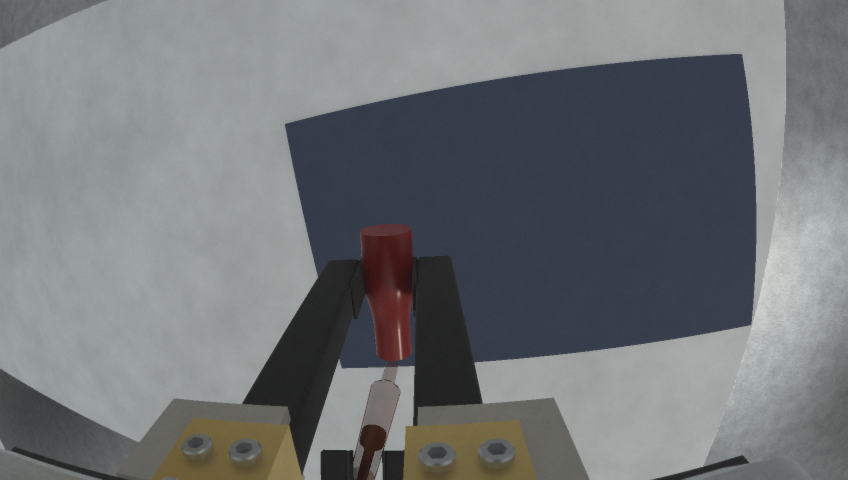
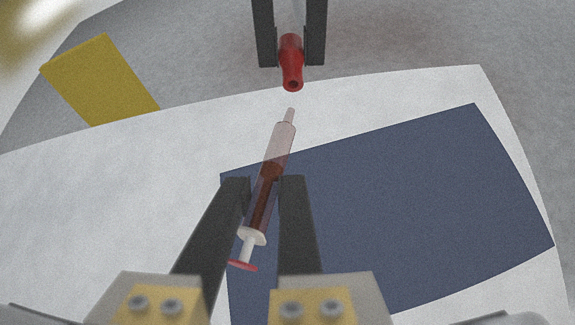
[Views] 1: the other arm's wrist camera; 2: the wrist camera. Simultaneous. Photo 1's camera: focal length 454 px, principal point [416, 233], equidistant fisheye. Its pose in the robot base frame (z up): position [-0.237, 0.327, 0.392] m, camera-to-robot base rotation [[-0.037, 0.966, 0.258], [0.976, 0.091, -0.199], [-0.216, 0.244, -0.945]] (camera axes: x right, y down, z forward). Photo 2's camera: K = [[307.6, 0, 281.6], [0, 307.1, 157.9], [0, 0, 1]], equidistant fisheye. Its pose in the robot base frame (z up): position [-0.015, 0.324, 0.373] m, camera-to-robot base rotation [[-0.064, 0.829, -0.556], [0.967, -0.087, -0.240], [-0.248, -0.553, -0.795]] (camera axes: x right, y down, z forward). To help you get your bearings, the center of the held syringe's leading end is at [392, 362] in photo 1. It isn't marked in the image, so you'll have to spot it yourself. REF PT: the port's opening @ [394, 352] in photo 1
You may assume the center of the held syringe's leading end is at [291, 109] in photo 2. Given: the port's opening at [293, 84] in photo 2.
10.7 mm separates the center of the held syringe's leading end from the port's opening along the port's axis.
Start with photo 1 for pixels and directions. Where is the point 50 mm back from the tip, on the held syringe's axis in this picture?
[370, 447]
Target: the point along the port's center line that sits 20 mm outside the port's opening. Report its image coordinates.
[397, 396]
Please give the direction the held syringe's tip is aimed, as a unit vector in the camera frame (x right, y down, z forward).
[0.23, -0.92, -0.31]
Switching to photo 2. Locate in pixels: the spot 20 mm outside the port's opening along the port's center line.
[294, 108]
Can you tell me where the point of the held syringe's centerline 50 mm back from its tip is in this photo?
[268, 182]
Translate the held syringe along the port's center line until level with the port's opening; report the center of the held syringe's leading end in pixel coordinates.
[290, 97]
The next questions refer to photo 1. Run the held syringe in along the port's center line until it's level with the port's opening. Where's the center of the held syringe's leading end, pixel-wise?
[391, 338]
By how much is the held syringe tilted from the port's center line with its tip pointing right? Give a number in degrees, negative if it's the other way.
+15.7
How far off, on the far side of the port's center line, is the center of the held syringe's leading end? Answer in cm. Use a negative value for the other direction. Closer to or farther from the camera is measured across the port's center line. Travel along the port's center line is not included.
+1.11
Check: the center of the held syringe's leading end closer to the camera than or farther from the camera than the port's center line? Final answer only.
Farther
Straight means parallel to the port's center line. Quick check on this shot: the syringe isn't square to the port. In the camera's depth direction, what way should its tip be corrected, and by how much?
Away from the camera, 6.0°
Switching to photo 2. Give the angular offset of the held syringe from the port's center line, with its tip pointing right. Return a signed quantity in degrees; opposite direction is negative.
+16.3
